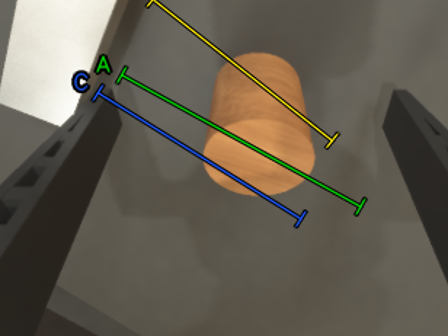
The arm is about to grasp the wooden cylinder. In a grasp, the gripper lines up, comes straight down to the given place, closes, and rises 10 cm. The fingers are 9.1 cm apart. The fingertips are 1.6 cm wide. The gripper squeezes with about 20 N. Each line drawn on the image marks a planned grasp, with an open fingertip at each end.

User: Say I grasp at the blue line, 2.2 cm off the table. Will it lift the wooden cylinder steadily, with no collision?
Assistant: No
